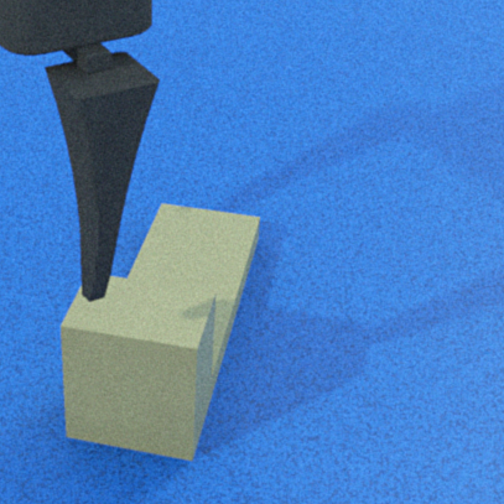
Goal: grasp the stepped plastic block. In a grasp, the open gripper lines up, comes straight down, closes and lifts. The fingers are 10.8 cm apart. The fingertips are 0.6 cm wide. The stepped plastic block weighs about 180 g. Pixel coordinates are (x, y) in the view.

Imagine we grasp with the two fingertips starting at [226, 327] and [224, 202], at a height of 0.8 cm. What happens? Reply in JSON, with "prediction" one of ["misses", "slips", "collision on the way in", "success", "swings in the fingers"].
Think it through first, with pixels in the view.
Way in: a finger hits the stepped plastic block at [229, 320].
Answer: {"prediction": "collision on the way in"}
